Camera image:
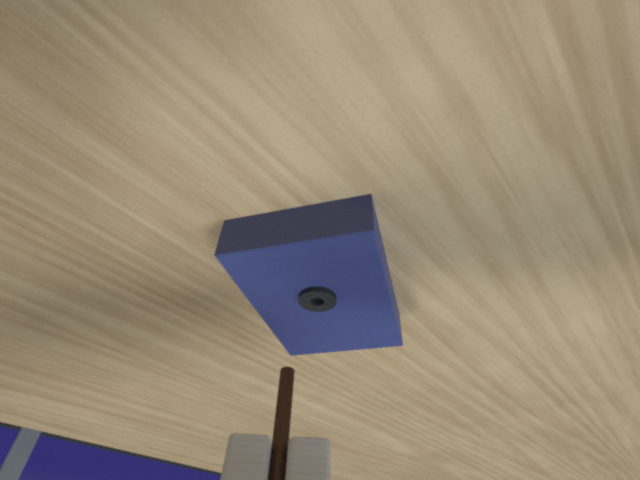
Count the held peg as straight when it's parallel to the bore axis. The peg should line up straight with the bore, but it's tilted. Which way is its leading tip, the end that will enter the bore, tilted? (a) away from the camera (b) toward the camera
a
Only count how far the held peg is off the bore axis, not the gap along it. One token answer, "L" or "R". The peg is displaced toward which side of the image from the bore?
L
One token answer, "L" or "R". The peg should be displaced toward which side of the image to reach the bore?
R
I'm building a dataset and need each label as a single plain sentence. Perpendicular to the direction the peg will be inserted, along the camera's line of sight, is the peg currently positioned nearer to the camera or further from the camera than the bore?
It is positioned further from the camera.
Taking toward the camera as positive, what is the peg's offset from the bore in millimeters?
-3.6 mm
